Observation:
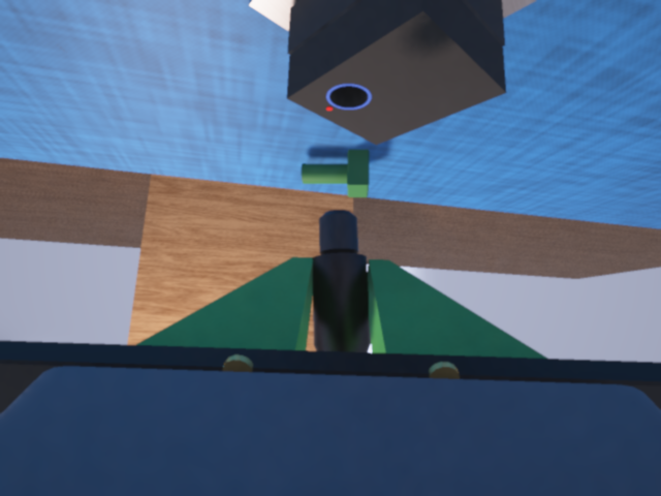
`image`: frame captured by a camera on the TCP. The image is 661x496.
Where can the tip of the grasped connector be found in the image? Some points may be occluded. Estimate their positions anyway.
(337, 213)

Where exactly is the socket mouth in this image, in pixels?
(348, 97)

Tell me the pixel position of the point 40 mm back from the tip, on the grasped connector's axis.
(342, 347)

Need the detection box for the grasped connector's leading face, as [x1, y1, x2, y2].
[324, 209, 351, 217]

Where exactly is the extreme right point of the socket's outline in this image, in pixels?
(368, 97)

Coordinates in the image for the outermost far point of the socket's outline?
(348, 107)

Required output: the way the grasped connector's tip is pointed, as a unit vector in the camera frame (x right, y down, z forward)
[-0.03, -0.97, 0.23]

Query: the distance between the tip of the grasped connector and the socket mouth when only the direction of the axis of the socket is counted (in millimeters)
36 mm

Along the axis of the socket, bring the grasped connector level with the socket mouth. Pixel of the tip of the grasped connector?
(341, 107)

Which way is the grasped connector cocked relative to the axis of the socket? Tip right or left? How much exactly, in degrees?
Left, 4 degrees

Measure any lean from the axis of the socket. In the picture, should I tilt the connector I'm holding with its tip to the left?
No

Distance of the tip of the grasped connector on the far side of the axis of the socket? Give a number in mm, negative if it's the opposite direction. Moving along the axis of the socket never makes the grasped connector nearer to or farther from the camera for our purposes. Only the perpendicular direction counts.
6

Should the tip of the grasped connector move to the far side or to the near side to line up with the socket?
Near side

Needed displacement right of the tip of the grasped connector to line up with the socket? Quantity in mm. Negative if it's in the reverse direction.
2
